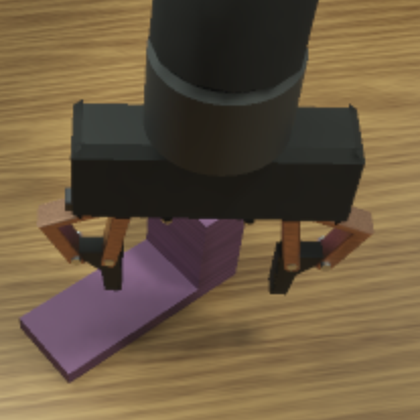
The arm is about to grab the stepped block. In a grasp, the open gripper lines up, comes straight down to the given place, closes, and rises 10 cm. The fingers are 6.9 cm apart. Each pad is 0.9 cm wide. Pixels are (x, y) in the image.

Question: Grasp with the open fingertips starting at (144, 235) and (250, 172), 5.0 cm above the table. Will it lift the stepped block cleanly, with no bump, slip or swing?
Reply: Yes
